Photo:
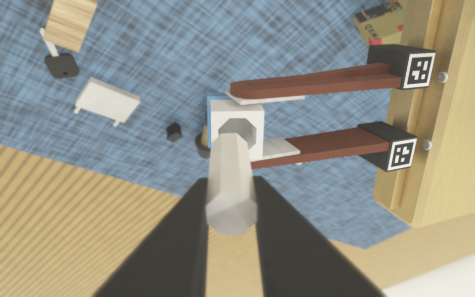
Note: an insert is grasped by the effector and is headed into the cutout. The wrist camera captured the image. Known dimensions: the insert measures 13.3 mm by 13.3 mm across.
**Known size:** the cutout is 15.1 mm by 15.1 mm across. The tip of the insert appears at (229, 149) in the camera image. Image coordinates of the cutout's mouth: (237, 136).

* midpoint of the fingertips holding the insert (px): (230, 190)
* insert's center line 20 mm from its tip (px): (230, 174)
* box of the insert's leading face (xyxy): [211, 133, 247, 165]
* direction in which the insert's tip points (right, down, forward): [-0.03, -0.39, 0.92]
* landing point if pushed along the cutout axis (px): (228, 141)
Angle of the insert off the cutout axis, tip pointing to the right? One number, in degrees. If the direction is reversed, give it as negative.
2.5
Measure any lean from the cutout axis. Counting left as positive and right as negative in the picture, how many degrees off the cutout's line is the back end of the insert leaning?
2.5°
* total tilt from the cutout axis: 2.5 degrees
